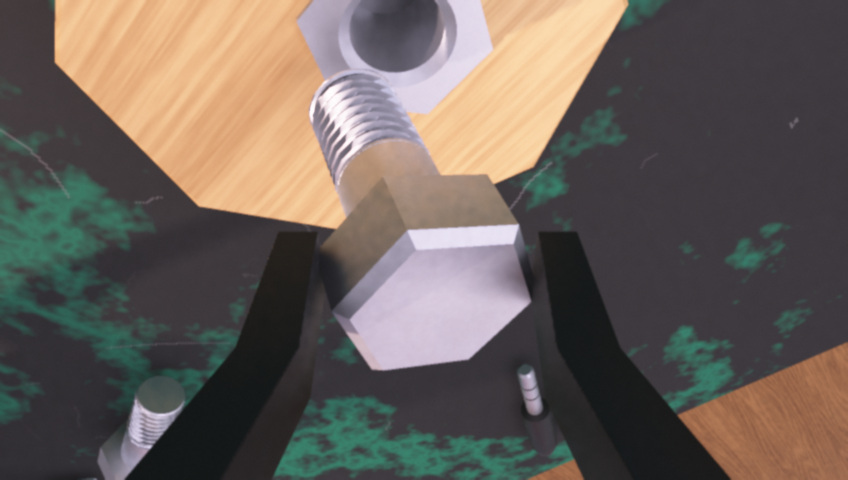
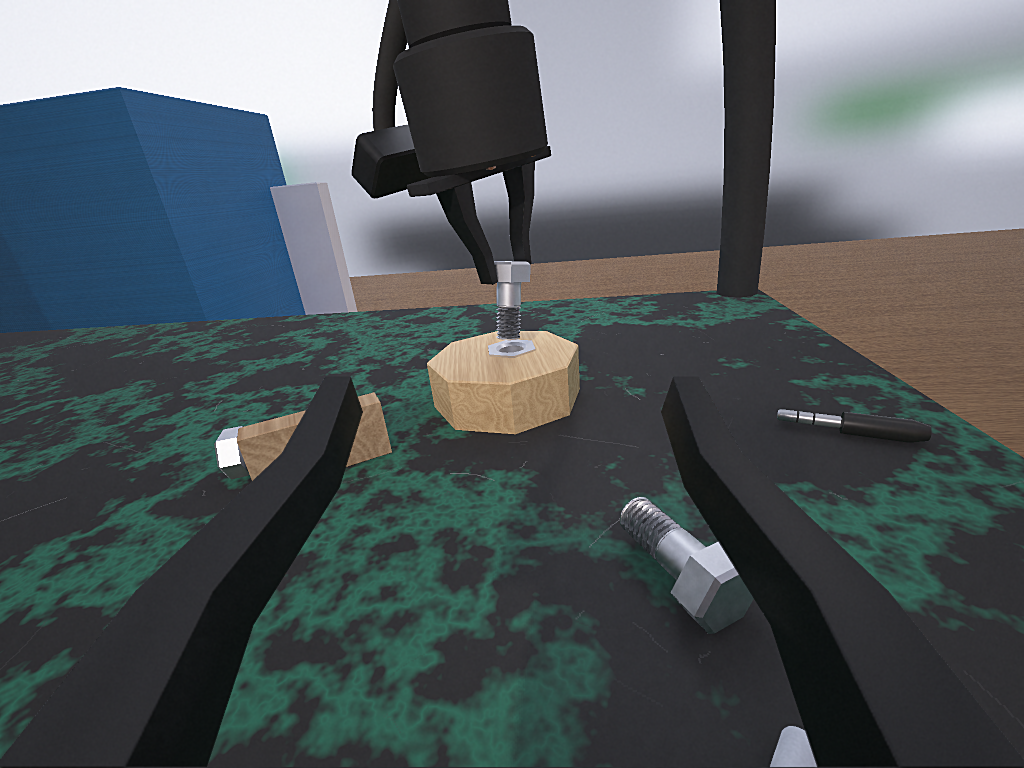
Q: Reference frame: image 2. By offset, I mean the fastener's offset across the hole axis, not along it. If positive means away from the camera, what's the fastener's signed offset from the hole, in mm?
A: -12 mm
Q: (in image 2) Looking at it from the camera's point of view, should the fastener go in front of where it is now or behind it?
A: behind
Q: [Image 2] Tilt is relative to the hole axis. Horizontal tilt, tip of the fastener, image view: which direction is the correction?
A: Right
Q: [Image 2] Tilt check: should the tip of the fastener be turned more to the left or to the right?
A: right
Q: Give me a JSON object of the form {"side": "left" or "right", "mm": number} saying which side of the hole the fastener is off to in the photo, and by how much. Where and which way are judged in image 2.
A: {"side": "left", "mm": 1}
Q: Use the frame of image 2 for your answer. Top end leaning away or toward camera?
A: away
